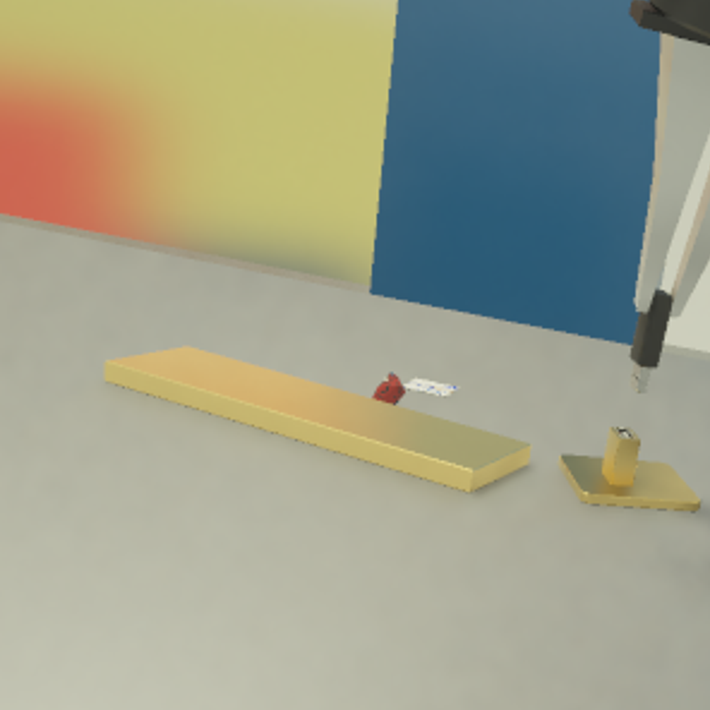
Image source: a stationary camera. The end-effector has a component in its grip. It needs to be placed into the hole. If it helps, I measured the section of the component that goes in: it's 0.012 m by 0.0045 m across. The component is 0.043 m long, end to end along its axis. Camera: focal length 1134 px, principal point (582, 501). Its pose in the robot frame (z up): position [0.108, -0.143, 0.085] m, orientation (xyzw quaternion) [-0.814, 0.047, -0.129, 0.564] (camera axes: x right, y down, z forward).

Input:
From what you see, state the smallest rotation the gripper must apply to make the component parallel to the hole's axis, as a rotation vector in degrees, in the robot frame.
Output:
[0, -3, 0]
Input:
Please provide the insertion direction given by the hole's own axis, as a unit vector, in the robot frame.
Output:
[0.00, 0.00, -1.00]
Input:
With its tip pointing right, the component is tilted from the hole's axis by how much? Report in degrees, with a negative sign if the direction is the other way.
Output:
-3
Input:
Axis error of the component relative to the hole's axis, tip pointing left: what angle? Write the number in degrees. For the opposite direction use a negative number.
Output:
3
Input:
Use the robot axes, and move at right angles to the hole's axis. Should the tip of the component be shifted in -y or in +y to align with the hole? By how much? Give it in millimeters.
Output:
Hard to tell from this view: probably between 2.0 mm +y and 13.0 mm +y. A closer look or another angle would help.
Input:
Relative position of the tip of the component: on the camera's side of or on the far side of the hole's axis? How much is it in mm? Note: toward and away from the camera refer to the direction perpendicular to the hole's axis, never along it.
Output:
Hard to tell from this view: somewhere between 9.0 mm to the camera's side and 8.0 mm to the far side. I'd look again from closer, or from another side.
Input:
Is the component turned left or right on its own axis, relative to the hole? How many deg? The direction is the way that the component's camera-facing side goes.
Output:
Can't tell exactly from this view: somewhere between 16° left and 25° right. I'd look again from closer, or from another side.
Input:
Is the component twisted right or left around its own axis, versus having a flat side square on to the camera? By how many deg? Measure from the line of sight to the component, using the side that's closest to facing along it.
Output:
Unclear from this view: somewhere between 14° left and 26° right. I'd look again from closer, or from another side.
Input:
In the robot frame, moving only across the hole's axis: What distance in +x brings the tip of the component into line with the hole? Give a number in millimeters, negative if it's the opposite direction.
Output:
-0.8
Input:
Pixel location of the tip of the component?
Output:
(637, 389)
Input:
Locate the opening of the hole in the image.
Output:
(625, 433)
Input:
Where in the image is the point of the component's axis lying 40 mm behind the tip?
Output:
(658, 299)
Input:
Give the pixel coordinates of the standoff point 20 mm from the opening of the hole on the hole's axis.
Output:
(632, 389)
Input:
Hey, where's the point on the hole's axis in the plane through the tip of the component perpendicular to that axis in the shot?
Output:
(633, 387)
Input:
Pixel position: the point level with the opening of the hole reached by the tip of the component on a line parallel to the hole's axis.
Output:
(628, 435)
